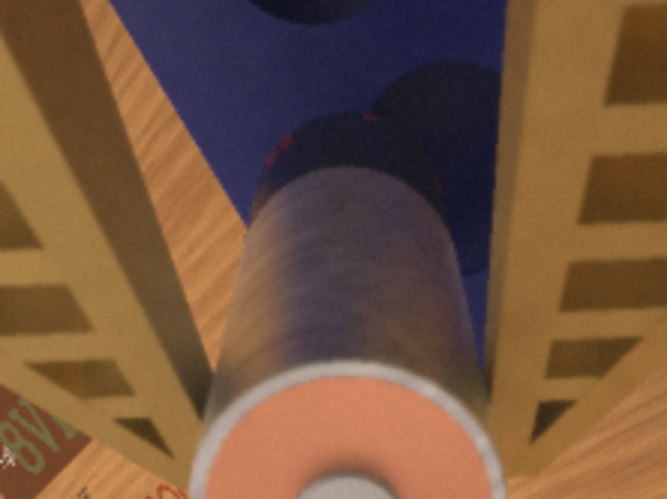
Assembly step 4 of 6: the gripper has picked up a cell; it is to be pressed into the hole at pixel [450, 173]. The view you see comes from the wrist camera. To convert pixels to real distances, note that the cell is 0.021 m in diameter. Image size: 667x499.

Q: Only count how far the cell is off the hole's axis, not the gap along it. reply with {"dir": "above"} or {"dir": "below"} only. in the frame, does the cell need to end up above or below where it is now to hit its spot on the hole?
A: {"dir": "above"}
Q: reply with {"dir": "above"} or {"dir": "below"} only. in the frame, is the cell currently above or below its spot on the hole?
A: {"dir": "below"}
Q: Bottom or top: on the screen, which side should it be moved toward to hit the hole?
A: top
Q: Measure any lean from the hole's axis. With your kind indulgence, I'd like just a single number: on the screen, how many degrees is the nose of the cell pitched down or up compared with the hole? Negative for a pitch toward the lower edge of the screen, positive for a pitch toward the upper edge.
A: +7.7°
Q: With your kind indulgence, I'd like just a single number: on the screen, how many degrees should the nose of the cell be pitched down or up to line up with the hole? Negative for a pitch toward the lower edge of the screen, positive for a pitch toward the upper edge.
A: -7.7°
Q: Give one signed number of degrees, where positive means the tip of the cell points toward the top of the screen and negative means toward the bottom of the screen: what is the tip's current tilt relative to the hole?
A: 7.7
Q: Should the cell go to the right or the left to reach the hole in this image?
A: The right
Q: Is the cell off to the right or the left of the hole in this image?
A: The left
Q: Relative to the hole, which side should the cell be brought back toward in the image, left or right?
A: Right
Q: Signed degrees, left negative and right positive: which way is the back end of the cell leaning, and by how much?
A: +2.0°
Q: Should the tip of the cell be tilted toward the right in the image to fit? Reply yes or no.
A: yes
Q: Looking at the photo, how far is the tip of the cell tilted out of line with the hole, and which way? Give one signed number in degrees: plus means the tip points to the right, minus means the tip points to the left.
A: -2.0°
